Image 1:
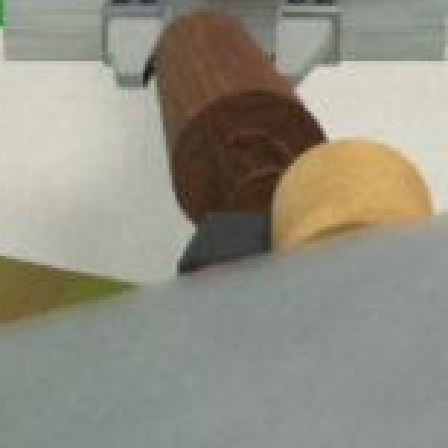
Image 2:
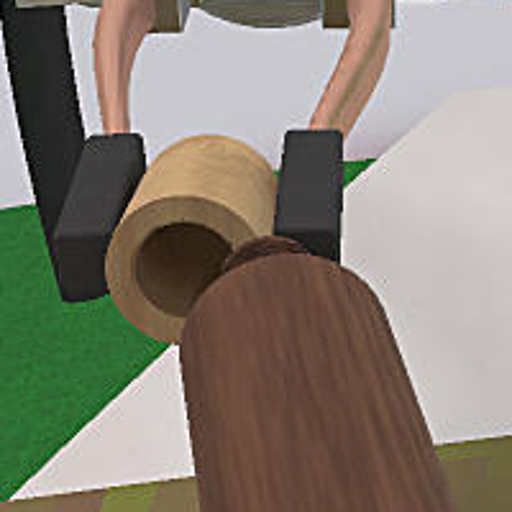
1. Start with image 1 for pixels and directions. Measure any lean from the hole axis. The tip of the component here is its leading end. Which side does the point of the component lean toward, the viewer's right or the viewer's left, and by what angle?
The viewer's right, 11°
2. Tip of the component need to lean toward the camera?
No
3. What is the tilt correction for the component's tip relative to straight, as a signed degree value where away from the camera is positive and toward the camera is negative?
+3°
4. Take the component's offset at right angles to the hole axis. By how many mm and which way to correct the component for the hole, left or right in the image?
13.1 mm right
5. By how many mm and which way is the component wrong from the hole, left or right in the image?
13.1 mm left
